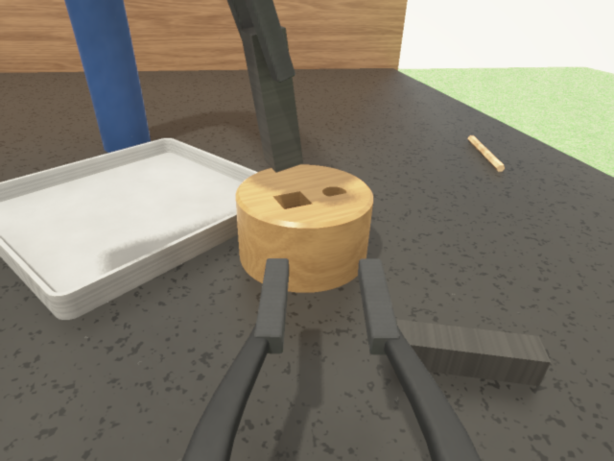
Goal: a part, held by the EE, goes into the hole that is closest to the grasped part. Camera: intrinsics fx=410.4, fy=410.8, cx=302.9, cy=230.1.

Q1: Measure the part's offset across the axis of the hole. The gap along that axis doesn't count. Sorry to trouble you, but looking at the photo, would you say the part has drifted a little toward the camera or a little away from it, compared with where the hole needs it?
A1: toward

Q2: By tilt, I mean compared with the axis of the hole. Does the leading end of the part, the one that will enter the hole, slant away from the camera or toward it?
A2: away

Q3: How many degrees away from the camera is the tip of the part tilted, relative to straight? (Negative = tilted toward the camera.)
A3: 6°

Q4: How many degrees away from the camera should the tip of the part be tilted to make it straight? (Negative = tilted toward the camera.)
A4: -6°

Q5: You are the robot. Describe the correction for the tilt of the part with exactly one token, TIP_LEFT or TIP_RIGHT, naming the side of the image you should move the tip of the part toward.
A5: TIP_LEFT

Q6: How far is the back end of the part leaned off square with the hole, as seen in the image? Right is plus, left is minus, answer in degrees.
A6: -8°

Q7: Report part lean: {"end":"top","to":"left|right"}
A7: {"end":"top","to":"left"}

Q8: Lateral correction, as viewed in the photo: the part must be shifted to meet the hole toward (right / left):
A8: Right

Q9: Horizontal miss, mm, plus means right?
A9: -4.6 mm
